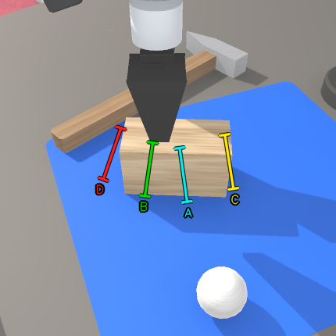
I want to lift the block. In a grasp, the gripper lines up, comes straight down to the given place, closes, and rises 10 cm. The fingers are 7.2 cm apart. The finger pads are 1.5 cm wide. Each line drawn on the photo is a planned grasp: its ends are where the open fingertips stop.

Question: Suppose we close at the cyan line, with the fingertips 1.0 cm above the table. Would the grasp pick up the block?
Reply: Yes
